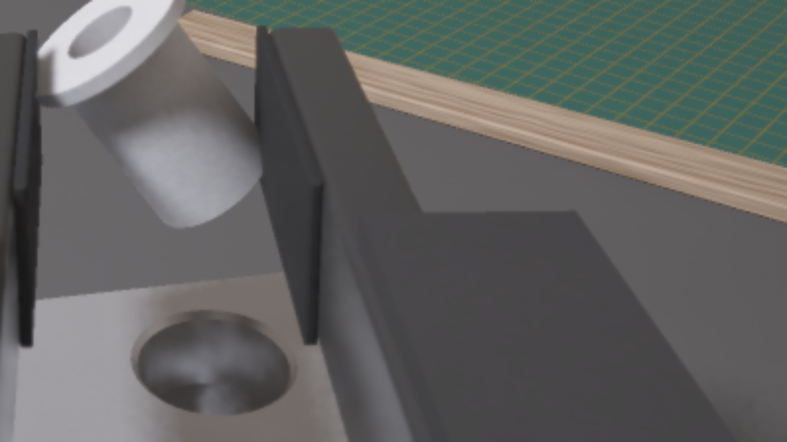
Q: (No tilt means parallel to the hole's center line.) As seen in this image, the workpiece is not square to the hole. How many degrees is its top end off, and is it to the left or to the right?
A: 34 degrees, to the left
